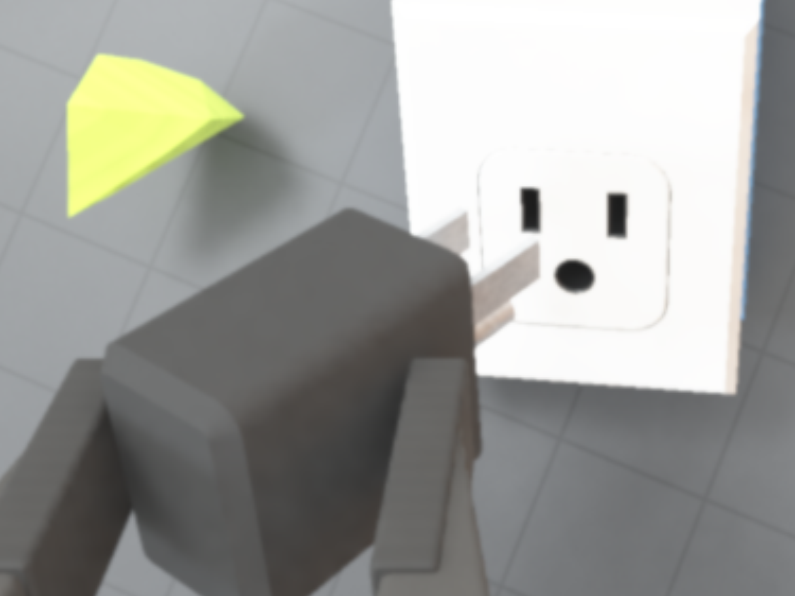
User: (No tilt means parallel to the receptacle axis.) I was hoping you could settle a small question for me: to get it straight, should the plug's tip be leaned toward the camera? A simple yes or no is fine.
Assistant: No
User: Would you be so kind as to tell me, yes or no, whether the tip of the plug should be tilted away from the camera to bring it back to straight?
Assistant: Yes
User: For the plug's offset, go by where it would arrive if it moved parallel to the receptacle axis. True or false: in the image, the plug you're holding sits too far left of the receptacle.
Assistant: True
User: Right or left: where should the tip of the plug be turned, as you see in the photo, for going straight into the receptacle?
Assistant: left
